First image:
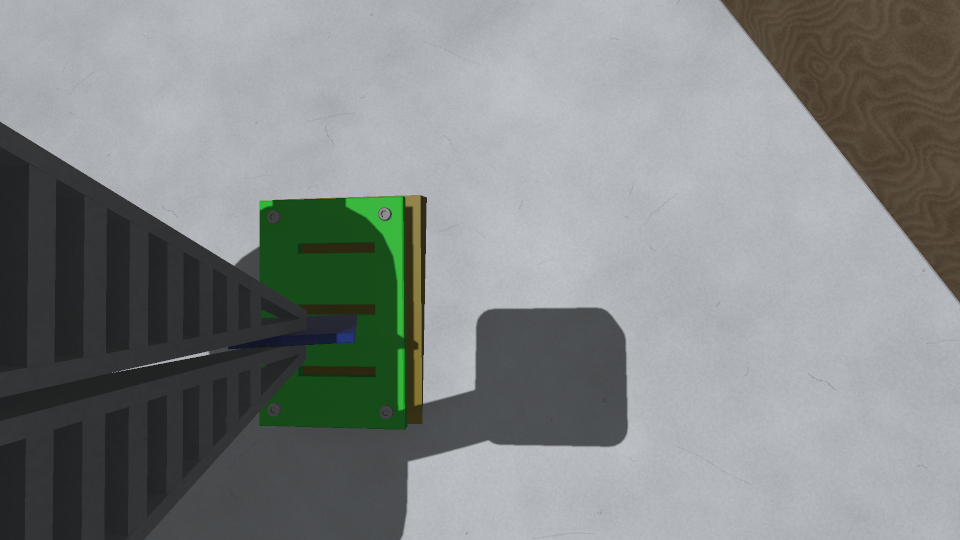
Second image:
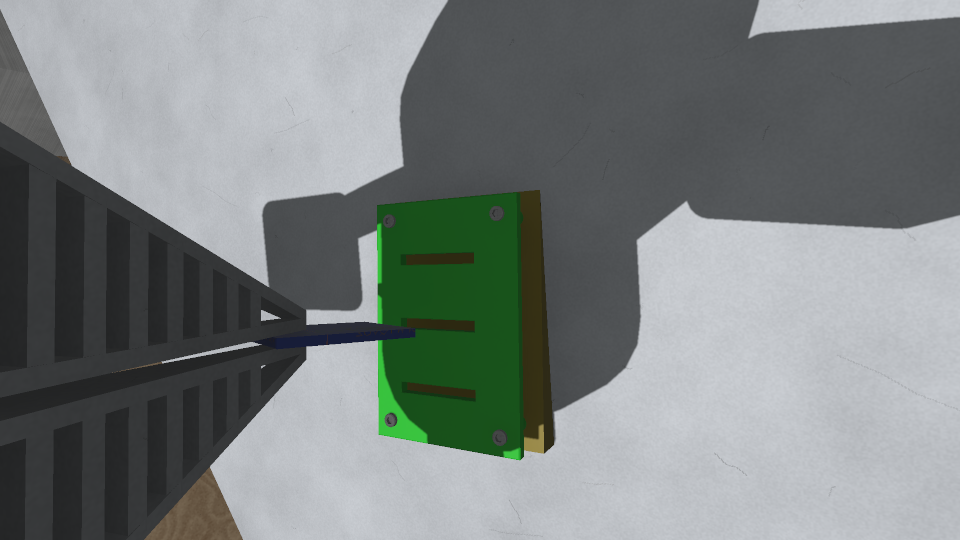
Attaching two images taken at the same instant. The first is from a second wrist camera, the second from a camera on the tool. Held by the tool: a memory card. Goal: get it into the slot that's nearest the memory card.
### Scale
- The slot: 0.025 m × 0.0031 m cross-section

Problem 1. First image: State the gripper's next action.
Tilt the memory card's rear end 5.8° toward the top of the picture and 19.9° further from the camera, pivoting on its leading end. Shift the memory card 1 mm toward the top of the picture and 2 mm further from the camera. Then push it straight in.
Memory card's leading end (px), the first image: (311, 319)
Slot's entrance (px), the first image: (335, 309)
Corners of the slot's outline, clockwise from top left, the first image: (297, 304), (374, 304), (374, 314), (297, 314)
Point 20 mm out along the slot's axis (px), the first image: (303, 315)
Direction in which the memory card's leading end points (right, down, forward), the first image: [-0.24, -0.01, 0.97]
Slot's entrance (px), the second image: (436, 324)
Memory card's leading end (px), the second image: (388, 328)
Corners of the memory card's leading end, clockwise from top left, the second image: (365, 321), (416, 328), (415, 337), (365, 329)
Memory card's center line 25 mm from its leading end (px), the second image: (289, 335)
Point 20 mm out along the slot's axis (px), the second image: (393, 333)
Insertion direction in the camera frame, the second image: [0.44, 0.02, 0.90]
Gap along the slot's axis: 20 mm
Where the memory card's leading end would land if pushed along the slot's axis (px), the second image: (430, 321)
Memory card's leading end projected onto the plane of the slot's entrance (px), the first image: (341, 313)
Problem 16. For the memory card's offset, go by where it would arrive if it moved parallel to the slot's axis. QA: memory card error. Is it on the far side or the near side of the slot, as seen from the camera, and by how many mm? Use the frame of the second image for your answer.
Far side, 2 mm
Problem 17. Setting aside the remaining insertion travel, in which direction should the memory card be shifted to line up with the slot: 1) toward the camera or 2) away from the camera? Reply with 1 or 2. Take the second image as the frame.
1
